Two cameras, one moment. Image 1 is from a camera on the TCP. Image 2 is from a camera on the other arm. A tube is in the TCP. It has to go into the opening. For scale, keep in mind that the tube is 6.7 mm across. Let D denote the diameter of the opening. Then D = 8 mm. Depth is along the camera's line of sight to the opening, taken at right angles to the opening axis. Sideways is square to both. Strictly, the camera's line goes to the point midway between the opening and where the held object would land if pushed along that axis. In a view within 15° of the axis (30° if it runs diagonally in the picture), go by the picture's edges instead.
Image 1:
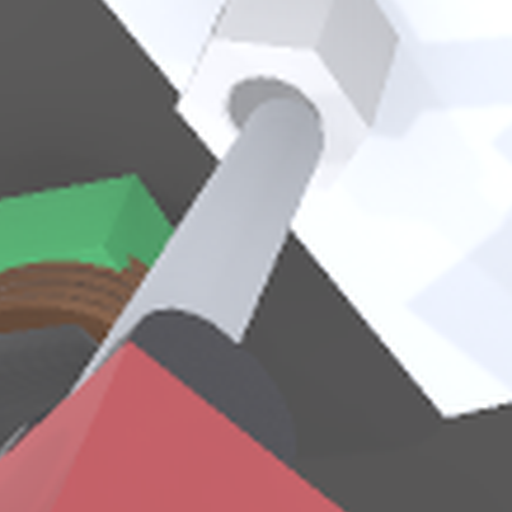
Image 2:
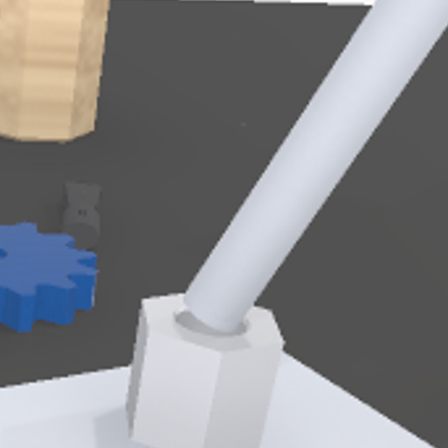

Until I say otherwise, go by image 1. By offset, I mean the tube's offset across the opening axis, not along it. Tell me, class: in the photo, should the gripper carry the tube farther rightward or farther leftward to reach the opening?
It should carry it farther leftward.
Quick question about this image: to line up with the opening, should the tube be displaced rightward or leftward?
It should be displaced leftward.
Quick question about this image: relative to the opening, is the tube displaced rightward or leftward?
It's displaced rightward.
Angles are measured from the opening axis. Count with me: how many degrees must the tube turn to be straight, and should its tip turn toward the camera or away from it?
22 degrees, toward the camera.
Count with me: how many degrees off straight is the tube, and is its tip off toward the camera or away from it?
22 degrees, away from the camera.
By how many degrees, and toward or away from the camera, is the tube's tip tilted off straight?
22 degrees, away from the camera.
